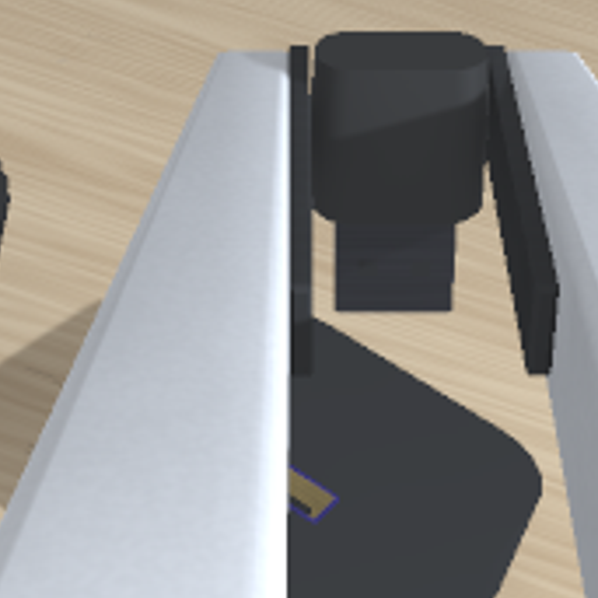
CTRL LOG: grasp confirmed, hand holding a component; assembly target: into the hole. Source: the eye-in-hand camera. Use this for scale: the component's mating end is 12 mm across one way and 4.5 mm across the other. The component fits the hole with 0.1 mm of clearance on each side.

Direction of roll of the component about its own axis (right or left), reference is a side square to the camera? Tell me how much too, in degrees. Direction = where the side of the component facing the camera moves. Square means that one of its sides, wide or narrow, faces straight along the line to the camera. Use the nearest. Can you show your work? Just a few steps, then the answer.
Across its tip, its midline runs from (333, 299) to (450, 299)
Square to the camera, that would run from (333, 297) to (450, 302)
So it's rolled about 4° right
Answer: right, 4 degrees
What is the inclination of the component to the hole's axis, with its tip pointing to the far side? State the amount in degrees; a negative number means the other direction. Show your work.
If it were straight, the component would be seen about 56° from end-on
It's seen about 52° from end-on
Its rear end leans 56 - 52 = 4° to the near side, so its tip points to the far side
Answer: 4
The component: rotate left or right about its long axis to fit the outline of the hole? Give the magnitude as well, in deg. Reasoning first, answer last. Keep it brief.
Across its tip, its midline runs from (333, 299) to (450, 299)
Matched to the hole, that would run from (341, 280) to (443, 319)
So it's rolled about 33° right
Answer: left, 33 degrees
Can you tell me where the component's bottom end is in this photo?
(391, 299)
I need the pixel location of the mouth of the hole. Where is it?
(279, 479)
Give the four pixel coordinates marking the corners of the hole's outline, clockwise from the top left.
(223, 459), (246, 439), (335, 498), (313, 520)
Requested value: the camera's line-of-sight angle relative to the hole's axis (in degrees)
49 degrees
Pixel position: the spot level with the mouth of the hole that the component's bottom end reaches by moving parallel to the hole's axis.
(322, 494)
